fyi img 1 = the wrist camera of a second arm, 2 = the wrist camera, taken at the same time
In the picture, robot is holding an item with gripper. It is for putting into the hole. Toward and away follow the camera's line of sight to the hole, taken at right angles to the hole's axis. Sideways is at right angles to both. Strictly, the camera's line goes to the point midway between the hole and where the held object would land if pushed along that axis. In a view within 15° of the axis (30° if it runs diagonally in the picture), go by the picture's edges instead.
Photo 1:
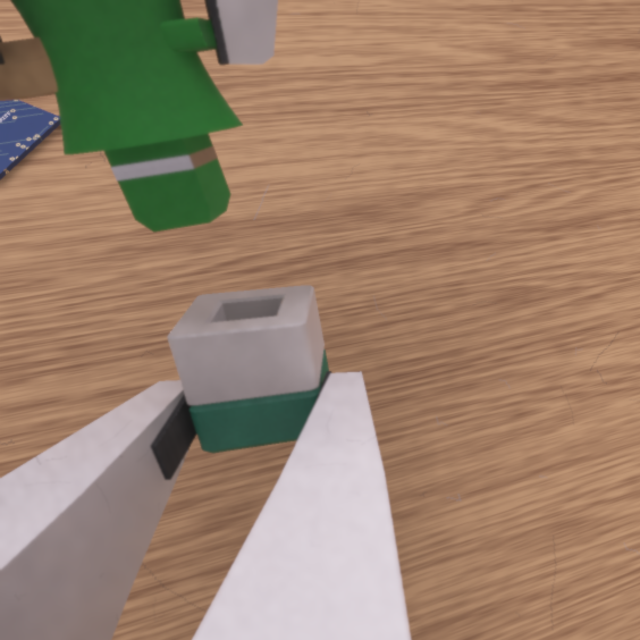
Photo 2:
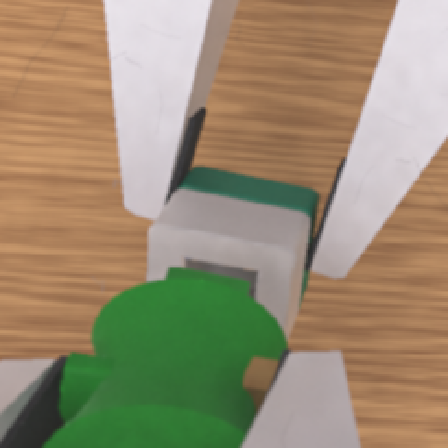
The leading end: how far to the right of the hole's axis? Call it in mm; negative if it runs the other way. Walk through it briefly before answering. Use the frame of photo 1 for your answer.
Leading end at [191, 221], hole at [247, 307]
Gap along the axis ≈ 18.7 mm
Pushed straight in, it lands at [221, 333]
Its miss has a component of 31.3 px to the left
Scale that way ≈ 6.43 px/mm
Offset = 31.3 / 6.43 = 4.9 mm
Answer: -4.9
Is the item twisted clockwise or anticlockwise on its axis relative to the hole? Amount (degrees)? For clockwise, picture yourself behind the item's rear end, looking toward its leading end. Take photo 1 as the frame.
6° clockwise
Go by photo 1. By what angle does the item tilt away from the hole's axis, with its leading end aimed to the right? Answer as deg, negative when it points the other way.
7
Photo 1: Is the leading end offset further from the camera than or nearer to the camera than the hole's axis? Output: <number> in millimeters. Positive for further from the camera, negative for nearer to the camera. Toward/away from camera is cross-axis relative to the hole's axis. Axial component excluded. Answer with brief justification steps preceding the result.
Photo 1: leading end at [191, 221], hole at [247, 307]
Photo 2: leading end at [205, 296], hole at [218, 295]
Let g be the gap along the axis, d the offset away from photo 1's camera, and s the offset to the right in photo 1
s ≈ -4.9 mm
In photo 1 it looks 14.2 mm out along the axis: 0.95 g + 0.32 d + 0.01 s = 14.2
In photo 2 it looks -1.5 mm across the axis (right is positive): 0.51 d - 0.86 s = -1.5
Solving: g = 18.8 mm, d = -11.2 mm
Answer: -11.2
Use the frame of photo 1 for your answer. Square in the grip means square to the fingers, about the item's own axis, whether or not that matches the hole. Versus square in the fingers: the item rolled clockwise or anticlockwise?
Clockwise
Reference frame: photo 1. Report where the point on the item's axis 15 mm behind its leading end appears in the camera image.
[148, 116]
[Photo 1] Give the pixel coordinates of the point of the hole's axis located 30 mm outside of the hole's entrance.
[206, 134]
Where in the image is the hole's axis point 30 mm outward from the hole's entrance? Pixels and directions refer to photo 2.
[160, 411]
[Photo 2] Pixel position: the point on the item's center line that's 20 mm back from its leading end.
[183, 384]
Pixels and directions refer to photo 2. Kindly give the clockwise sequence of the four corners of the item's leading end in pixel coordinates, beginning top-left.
[179, 266], [241, 278], [230, 325], [169, 314]
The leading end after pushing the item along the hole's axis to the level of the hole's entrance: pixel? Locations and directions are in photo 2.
[238, 234]
